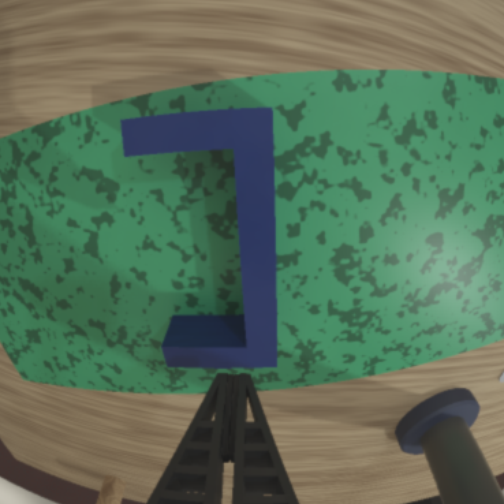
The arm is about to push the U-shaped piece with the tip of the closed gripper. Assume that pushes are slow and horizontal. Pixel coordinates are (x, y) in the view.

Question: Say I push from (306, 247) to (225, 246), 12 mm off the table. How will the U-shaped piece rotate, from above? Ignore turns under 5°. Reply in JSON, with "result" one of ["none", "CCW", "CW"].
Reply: {"result": "none"}
